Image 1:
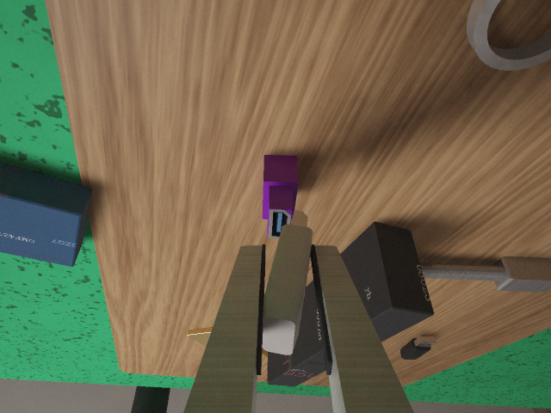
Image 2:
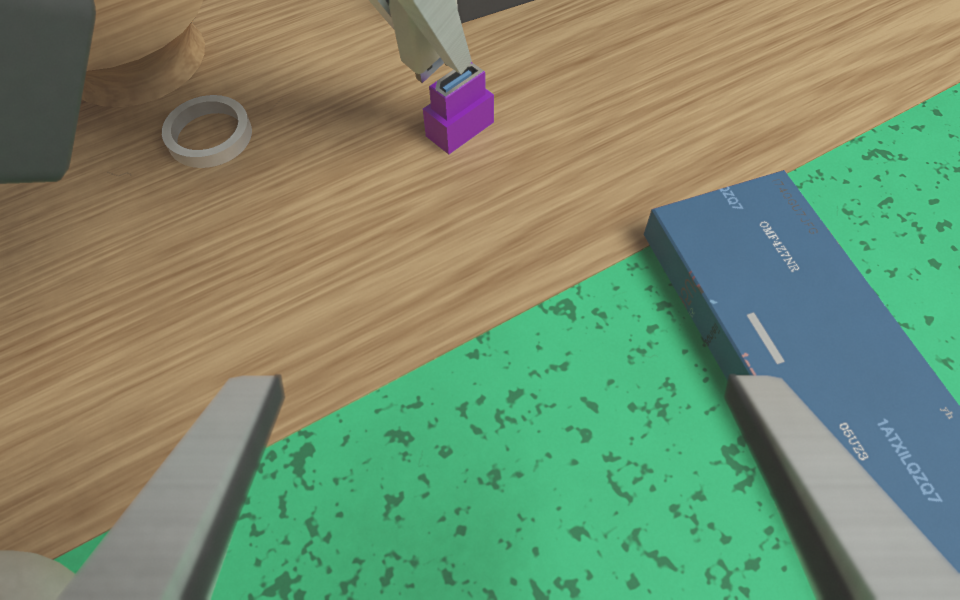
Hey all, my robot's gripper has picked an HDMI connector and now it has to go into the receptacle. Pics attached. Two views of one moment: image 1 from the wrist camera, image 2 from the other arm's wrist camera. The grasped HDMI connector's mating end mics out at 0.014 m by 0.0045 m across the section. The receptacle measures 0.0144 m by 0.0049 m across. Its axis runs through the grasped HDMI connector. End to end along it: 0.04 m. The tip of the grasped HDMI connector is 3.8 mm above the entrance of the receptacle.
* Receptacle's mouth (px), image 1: (279, 224)
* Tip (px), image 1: (300, 226)
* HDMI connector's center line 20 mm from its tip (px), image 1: (290, 274)
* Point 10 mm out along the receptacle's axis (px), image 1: (279, 249)
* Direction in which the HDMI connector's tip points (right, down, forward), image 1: [0.19, -0.63, 0.75]
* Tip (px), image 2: (432, 65)
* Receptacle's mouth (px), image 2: (457, 78)
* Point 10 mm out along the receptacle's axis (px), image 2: (455, 52)
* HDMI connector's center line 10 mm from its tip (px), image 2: (429, 46)
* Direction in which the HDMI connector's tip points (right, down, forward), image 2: [0.02, 0.25, 0.97]
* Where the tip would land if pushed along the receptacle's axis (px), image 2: (433, 74)
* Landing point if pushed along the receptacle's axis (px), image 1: (299, 217)
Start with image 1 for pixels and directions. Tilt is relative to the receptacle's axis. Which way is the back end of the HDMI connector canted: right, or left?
It's canted left.
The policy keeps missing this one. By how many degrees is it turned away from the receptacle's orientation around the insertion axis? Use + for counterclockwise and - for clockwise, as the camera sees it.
3°
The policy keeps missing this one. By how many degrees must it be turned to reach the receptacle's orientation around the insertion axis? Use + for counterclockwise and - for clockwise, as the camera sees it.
-3°
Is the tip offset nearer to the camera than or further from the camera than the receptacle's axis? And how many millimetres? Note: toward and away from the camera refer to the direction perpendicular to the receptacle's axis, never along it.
3.8 mm nearer
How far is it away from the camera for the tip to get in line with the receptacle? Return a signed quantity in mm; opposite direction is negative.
3.8
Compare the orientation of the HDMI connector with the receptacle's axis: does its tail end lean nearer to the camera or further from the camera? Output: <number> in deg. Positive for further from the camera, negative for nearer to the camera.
-12
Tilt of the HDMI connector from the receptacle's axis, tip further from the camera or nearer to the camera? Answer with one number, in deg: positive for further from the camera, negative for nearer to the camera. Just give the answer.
12
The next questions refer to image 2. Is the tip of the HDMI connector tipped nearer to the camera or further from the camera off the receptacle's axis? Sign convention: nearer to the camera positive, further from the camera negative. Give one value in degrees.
-16
